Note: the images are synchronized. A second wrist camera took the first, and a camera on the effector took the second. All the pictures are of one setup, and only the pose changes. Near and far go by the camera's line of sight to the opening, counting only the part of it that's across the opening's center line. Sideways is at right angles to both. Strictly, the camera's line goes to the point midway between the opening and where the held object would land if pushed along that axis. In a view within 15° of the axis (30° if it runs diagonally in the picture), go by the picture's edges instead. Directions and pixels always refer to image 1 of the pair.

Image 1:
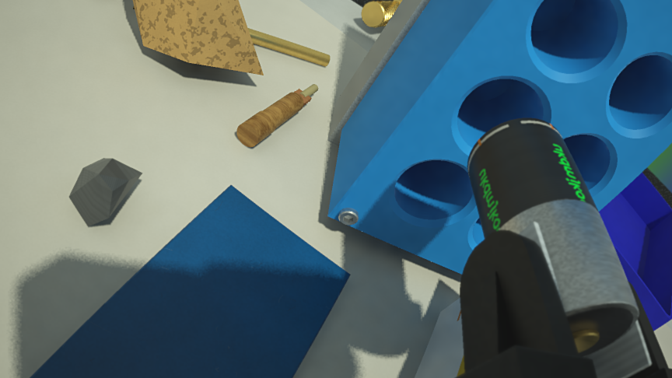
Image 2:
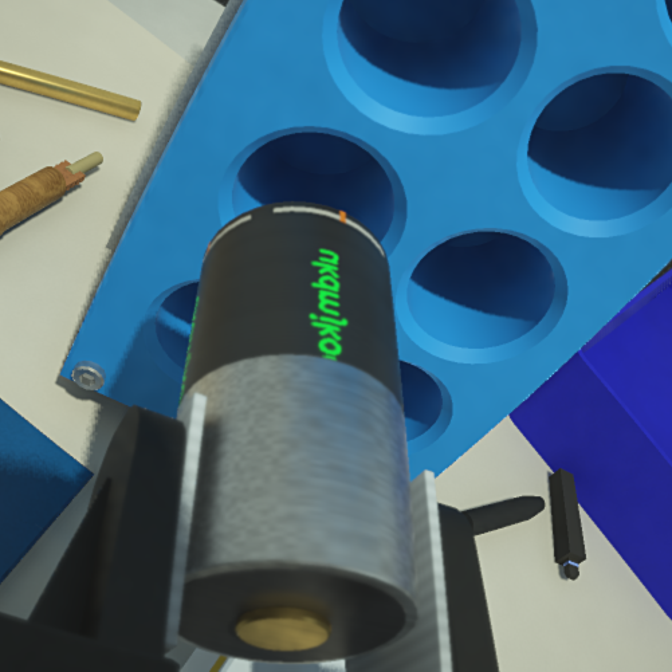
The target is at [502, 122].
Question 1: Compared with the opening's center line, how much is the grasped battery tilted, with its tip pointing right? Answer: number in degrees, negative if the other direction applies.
-2
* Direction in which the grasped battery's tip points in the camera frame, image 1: [0.04, -0.67, 0.74]

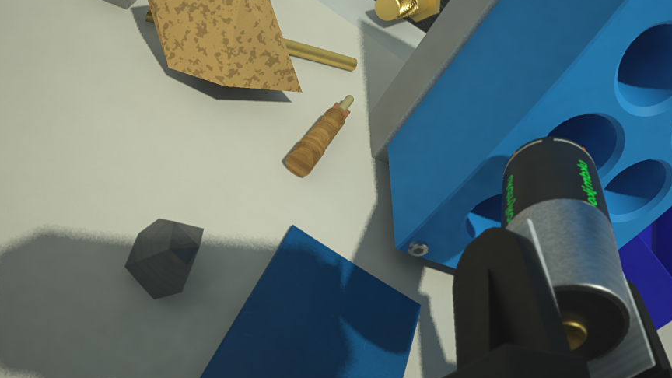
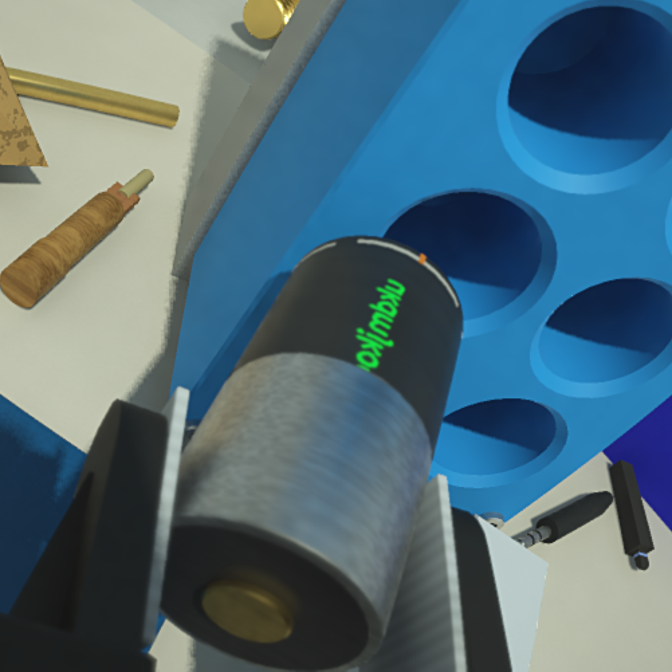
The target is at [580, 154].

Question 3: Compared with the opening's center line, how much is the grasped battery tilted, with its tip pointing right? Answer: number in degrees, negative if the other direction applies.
8
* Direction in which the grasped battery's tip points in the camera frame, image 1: [0.32, -0.52, 0.79]

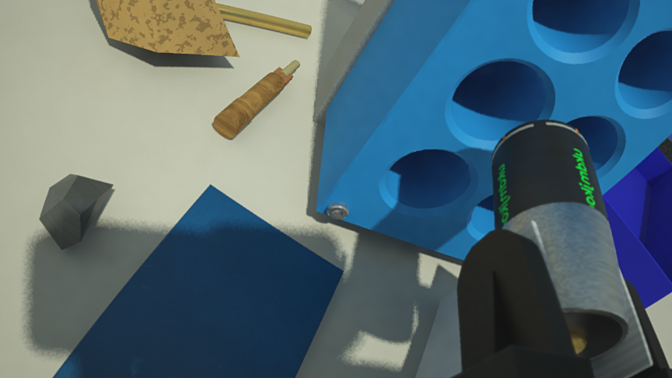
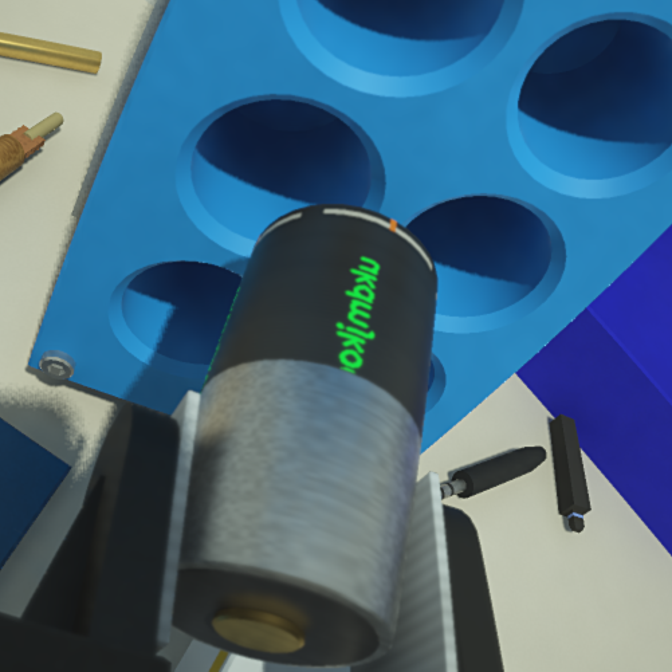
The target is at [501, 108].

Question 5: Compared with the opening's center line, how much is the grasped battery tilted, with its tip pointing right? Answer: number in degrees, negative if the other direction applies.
7
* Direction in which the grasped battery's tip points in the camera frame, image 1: [0.21, -0.68, 0.70]

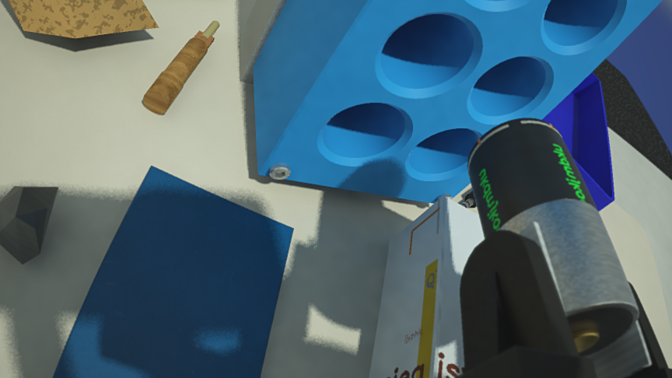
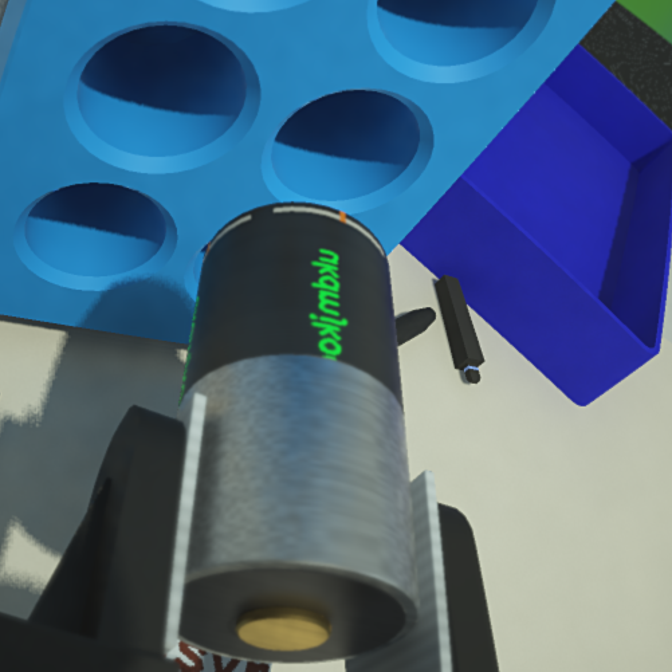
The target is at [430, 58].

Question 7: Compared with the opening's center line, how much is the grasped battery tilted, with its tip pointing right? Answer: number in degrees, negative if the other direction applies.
3
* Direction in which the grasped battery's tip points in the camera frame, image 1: [0.04, -0.67, 0.74]

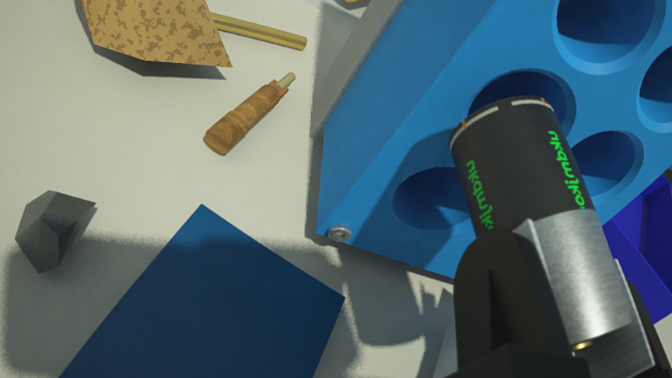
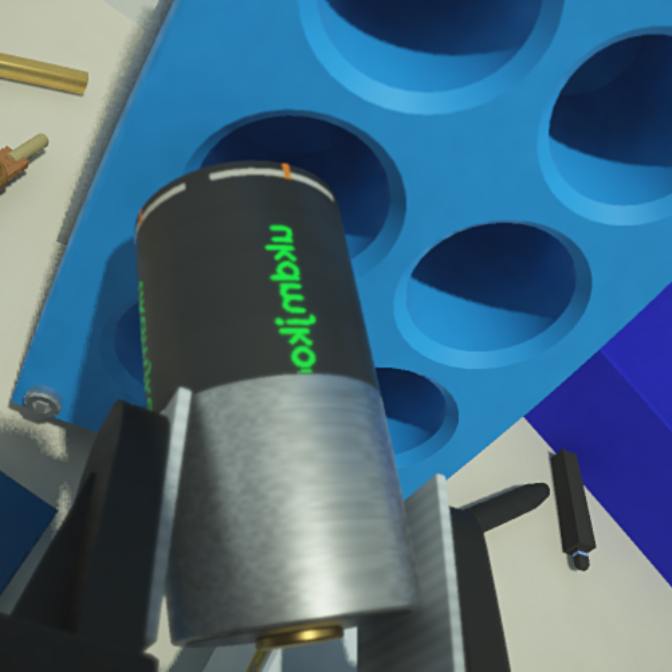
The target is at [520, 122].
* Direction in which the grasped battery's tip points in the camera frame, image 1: [-0.15, -0.86, 0.49]
